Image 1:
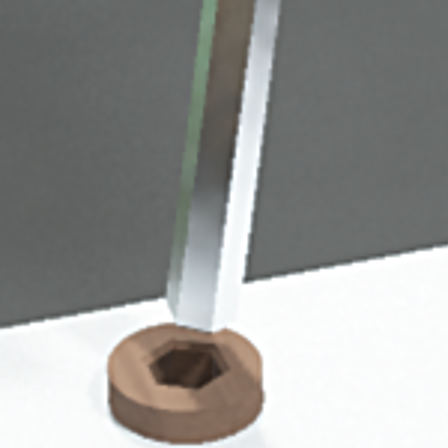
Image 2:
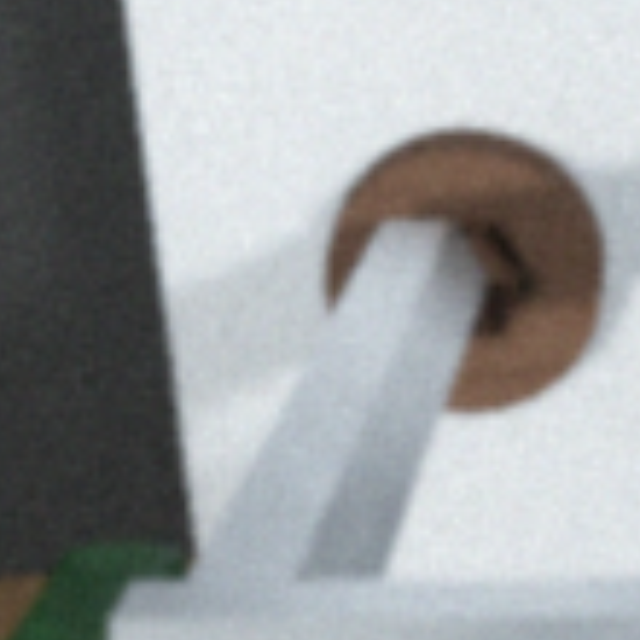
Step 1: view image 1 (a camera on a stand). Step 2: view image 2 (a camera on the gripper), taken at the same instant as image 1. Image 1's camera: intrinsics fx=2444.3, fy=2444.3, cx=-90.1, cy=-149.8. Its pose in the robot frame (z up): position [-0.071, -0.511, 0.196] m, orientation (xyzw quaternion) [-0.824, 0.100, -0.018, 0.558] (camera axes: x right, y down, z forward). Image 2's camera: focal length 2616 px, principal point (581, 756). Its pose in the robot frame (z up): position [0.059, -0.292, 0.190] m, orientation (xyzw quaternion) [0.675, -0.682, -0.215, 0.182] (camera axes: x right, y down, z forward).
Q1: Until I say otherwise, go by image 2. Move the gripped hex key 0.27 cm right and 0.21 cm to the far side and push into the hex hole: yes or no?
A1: No. Tilt the gripped hex key's back end 2.4° right and 8.7° to the far side, pivoting on its tip. Then make that move, and slide it straight in.
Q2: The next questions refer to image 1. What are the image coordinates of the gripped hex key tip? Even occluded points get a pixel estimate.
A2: (200, 316)
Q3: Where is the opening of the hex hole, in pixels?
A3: (184, 364)
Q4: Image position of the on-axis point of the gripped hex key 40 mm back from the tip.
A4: (240, 6)
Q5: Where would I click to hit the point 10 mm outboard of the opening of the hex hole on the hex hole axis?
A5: (181, 291)
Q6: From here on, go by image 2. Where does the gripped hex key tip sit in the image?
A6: (422, 276)
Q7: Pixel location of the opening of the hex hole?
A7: (462, 287)
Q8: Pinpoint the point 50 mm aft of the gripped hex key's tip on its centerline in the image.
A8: (309, 528)
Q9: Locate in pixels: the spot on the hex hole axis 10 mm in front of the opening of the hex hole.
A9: (450, 349)
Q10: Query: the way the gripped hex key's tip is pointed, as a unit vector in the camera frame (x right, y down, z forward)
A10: [0.05, -0.40, 0.92]
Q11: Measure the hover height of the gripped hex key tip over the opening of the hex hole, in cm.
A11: 0.47 cm
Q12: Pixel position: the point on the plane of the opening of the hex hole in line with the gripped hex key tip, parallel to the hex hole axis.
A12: (428, 248)
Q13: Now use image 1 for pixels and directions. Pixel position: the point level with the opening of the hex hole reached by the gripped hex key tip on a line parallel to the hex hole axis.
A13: (201, 350)
